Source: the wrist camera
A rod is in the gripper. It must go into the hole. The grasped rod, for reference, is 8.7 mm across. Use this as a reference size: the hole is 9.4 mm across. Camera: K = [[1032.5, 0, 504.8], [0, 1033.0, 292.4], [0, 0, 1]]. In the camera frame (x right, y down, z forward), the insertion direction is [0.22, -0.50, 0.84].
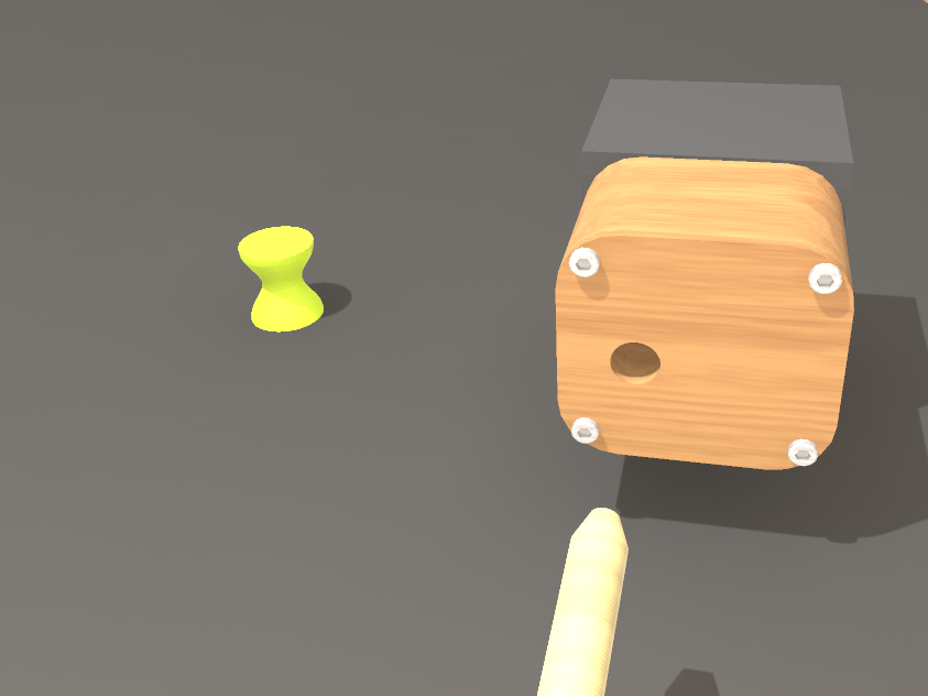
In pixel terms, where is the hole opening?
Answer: (635, 363)

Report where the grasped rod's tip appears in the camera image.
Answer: (604, 517)

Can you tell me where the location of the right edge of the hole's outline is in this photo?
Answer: (660, 368)

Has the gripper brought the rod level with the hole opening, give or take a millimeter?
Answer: No

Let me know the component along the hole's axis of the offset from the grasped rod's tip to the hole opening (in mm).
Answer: 42.0 mm

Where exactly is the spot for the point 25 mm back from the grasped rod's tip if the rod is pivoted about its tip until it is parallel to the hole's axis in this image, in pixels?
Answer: (579, 645)

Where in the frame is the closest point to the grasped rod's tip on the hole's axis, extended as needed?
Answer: (604, 515)

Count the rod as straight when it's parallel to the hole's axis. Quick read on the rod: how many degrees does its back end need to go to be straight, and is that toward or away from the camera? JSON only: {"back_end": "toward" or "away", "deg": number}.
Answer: {"back_end": "toward", "deg": 12}

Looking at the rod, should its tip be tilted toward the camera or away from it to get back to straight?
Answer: away
